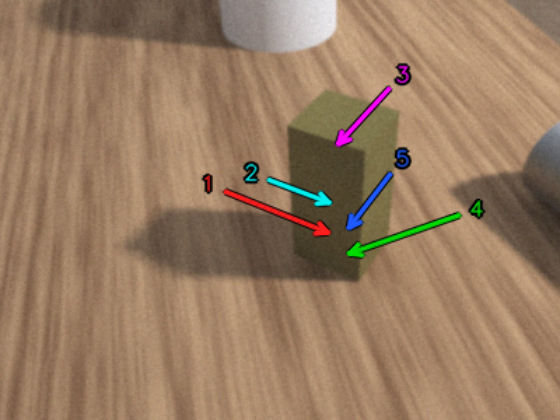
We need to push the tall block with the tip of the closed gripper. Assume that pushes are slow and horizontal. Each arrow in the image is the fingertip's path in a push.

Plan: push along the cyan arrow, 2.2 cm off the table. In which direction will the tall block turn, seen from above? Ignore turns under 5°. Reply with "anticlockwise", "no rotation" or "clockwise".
no rotation

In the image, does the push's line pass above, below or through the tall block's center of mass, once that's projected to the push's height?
Through it

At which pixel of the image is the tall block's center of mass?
[342, 188]

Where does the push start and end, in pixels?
From [269, 179] to [329, 202]
